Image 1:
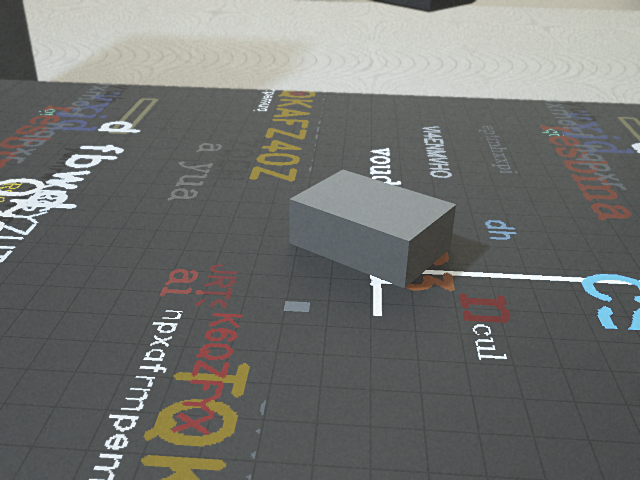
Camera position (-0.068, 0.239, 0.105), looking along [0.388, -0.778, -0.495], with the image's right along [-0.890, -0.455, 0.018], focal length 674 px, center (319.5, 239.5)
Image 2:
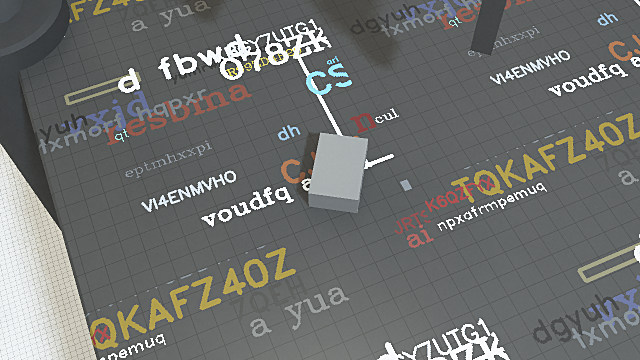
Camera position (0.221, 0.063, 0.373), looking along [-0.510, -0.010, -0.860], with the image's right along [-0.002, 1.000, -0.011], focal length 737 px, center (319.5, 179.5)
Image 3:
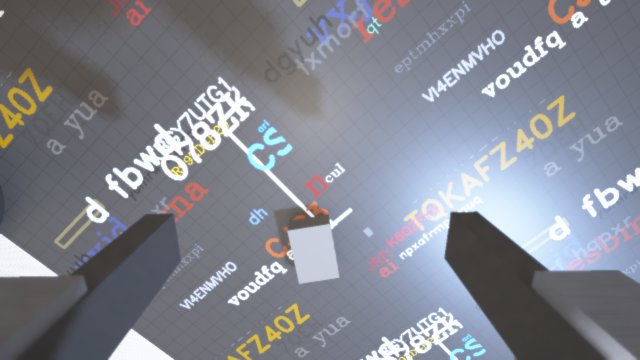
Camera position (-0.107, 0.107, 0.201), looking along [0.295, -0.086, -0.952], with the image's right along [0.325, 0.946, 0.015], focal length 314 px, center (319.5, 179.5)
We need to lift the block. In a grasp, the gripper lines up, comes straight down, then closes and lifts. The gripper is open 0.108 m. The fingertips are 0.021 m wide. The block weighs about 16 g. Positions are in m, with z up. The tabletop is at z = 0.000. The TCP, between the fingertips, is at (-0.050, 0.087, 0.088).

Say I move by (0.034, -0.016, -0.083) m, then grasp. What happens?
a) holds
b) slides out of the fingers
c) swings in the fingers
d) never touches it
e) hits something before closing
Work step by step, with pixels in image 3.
Open fingertips: (230, 227) and (386, 226)
Their height above the table: 0.004 m
Way in: clear.
The fingers overlap it by 0.011 m from their tips.
Width at the pads: 0.030 m
Once gripped, the pads press on it about 5° from head-on.
Weight: about 16 g
Center of mass: (314, 249), 0.015 m horizontally from the middle of where it's gripped
The pads can hold that.
Answer: a

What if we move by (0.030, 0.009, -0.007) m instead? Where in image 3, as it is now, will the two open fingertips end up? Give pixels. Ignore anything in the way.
(233, 281) and (473, 278)

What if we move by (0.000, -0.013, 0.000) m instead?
(149, 246) and (415, 244)

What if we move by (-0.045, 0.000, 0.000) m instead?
(120, 131) and (421, 130)
